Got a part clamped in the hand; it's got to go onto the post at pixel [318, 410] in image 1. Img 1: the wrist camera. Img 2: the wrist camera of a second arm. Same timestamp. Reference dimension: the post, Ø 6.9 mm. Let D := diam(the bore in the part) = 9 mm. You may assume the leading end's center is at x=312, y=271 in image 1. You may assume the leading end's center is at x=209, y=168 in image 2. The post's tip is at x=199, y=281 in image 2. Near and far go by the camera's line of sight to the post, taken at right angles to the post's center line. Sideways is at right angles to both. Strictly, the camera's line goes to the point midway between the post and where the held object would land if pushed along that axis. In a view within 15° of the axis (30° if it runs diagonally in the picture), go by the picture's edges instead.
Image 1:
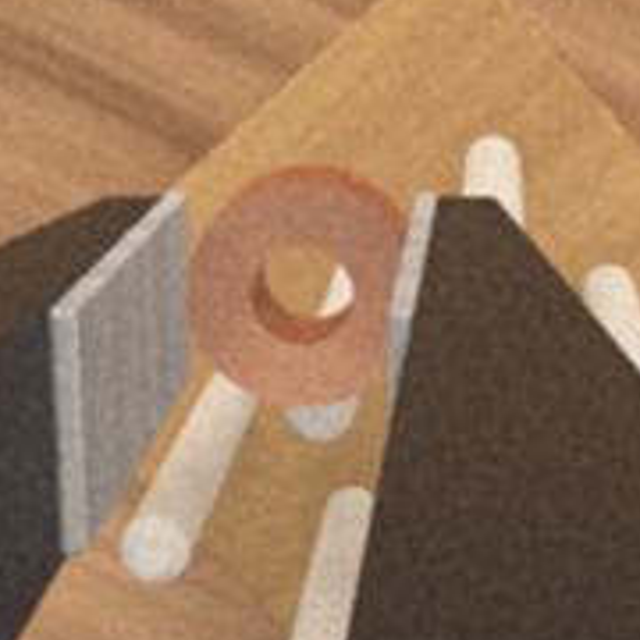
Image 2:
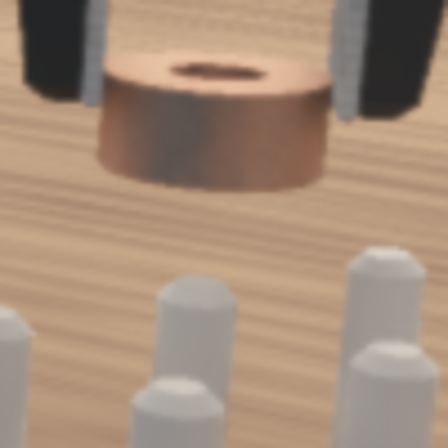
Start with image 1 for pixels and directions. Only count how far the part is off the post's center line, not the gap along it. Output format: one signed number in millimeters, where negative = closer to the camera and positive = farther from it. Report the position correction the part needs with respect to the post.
15.1
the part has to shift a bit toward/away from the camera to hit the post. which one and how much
away, 15.1 mm
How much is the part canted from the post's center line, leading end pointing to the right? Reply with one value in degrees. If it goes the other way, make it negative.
0
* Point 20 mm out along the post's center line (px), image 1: x=294, y=483
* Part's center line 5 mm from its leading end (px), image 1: x=306, y=284
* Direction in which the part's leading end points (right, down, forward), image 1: [0.00, -0.18, 0.98]
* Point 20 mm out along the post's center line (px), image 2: x=219, y=58
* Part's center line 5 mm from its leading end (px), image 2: x=213, y=116
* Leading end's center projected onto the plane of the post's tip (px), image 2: x=202, y=239
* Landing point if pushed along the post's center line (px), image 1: x=320, y=255
